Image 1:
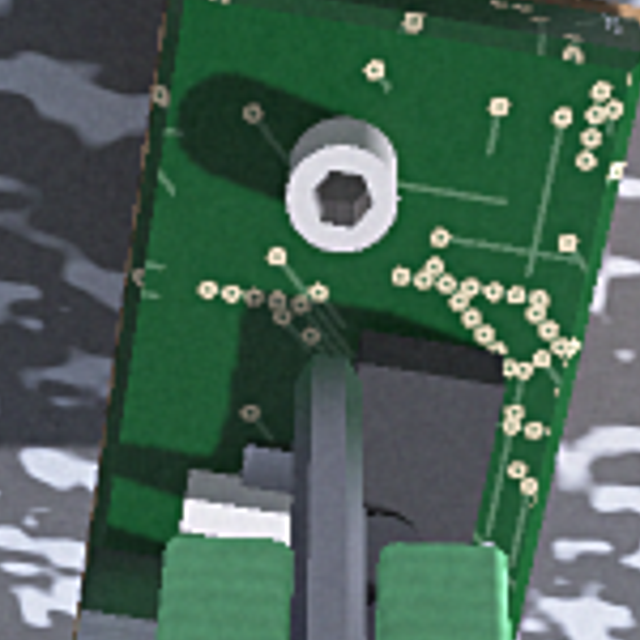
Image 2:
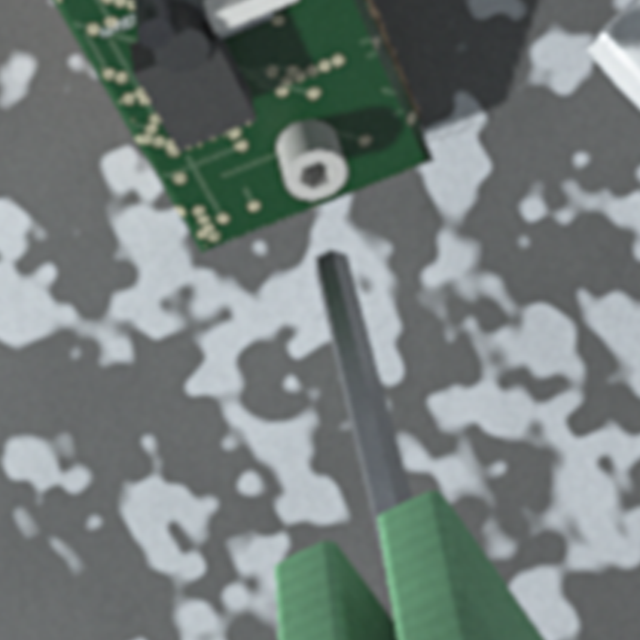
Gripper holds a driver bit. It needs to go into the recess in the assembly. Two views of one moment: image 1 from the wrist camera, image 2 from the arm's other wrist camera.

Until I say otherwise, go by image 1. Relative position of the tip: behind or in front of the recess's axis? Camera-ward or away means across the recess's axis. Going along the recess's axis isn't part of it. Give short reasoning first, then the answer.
Image 1: tip at (328, 380), recess at (342, 199)
Image 2: tip at (330, 261), recess at (315, 175)
Let g be the gap along the axis, d the offset away from image 1's camera, and s the offset to the right in image 1
s ≈ -0.3 mm
In image 1 it looks 9.4 mm out along the axis: 0.33 g + 0.95 d = 9.4
In image 2 it looks 7.9 mm out along the axis: 0.66 g - 0.72 d + 0.21 s = 7.9
Solving: g = 16.6 mm, d = 4.1 mm
=> behind

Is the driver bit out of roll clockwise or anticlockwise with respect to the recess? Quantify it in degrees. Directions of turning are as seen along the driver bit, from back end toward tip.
anticlockwise, 8 deg

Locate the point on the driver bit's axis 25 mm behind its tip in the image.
(326, 600)

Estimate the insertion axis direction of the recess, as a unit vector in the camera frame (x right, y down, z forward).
[0.04, -0.47, 0.88]

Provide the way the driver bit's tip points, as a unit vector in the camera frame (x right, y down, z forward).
[0.03, -0.48, 0.88]

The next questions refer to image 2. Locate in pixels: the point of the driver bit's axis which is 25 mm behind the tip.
(385, 480)

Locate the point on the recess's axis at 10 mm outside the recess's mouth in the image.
(334, 240)

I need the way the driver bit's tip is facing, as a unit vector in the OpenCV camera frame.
[-0.09, -0.54, 0.84]

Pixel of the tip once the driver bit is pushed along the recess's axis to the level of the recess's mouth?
(299, 148)

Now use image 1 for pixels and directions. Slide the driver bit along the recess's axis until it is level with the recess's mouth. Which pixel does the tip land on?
(333, 267)

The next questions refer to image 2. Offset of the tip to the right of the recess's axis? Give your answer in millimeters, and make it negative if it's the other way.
-0.8

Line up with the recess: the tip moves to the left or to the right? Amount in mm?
right, 0.8 mm
